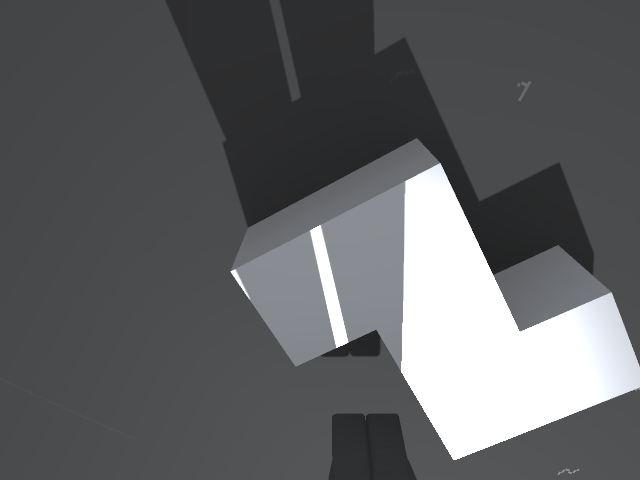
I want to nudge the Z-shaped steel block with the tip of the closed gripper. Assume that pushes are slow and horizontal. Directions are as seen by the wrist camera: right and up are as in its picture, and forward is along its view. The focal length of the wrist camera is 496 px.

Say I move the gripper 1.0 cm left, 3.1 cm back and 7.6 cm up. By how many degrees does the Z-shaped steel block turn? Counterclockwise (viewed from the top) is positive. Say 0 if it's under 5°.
-52
